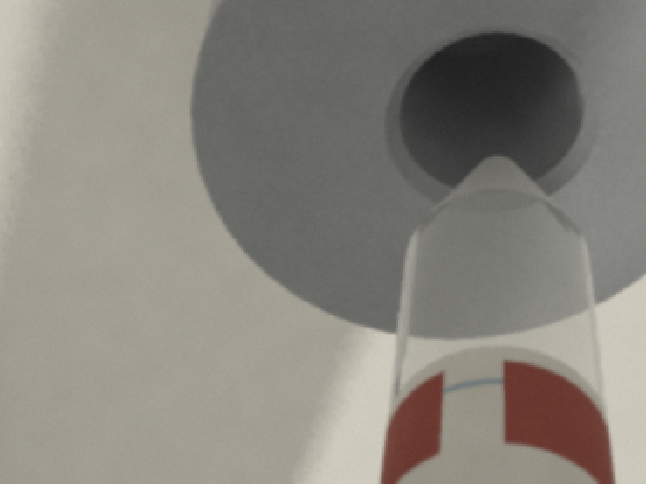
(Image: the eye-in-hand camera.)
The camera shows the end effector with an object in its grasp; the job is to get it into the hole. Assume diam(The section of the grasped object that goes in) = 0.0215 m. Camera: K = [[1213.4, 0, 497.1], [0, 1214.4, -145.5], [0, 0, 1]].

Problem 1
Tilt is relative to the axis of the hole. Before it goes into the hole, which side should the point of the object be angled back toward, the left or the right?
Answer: It should be angled back toward the left.
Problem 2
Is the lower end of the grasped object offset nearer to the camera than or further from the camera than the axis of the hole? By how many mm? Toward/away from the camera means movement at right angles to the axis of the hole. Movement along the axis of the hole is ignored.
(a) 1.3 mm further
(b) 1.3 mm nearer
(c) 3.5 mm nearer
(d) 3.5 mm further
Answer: d
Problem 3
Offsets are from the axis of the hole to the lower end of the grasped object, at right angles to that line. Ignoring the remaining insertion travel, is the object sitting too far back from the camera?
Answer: Yes.
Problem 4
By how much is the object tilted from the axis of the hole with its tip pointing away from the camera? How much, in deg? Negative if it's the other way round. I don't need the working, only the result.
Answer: 3
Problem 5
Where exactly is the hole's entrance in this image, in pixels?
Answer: (493, 122)
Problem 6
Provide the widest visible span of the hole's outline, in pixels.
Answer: 188 px
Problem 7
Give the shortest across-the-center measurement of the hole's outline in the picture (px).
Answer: 159 px
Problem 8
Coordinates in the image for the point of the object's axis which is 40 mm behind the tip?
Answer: (497, 401)
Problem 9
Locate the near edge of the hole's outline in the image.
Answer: (478, 41)
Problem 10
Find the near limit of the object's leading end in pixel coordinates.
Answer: (494, 155)
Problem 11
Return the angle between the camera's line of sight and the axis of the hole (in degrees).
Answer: 34°
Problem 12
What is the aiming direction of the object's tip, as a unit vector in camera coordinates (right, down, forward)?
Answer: [0.00, -0.32, 0.95]
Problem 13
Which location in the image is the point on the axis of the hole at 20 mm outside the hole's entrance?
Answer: (511, 215)
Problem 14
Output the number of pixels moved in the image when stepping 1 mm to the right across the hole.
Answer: 7.4
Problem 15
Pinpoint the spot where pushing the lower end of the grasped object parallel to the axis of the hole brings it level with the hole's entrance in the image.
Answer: (492, 145)
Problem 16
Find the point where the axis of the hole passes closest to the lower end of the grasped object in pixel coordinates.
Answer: (499, 150)
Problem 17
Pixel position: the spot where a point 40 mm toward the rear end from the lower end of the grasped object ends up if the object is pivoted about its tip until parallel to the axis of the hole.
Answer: (541, 409)
